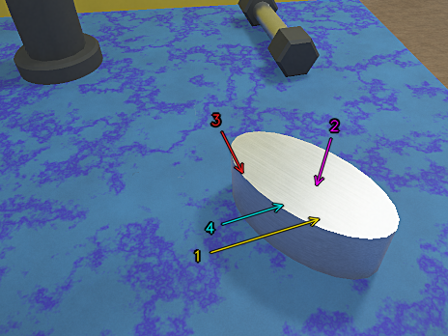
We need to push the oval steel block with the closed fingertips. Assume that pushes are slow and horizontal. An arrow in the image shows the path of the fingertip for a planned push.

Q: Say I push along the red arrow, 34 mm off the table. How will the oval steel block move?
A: It slides, and turns counterclockwise by about 10° (seen from above).
